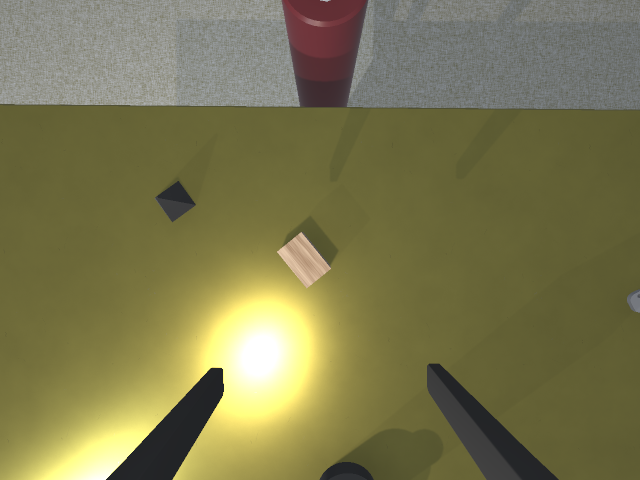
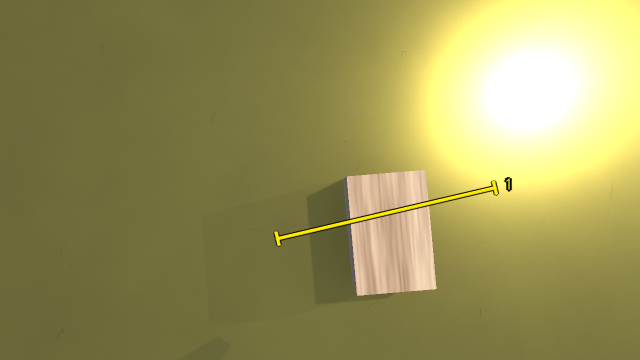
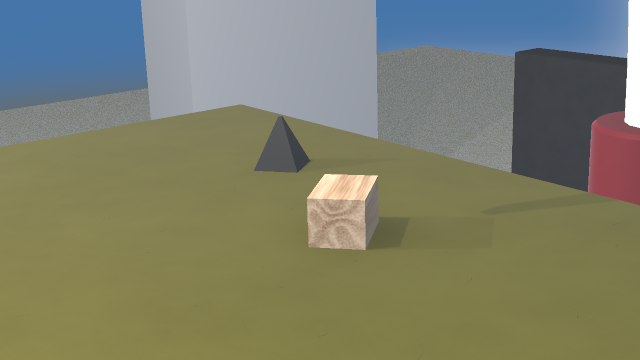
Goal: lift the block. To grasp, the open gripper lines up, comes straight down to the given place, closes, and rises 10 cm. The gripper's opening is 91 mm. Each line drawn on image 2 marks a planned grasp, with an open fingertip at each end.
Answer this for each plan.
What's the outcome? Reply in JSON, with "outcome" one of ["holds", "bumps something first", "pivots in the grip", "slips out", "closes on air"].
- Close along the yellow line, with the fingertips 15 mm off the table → {"outcome": "holds"}
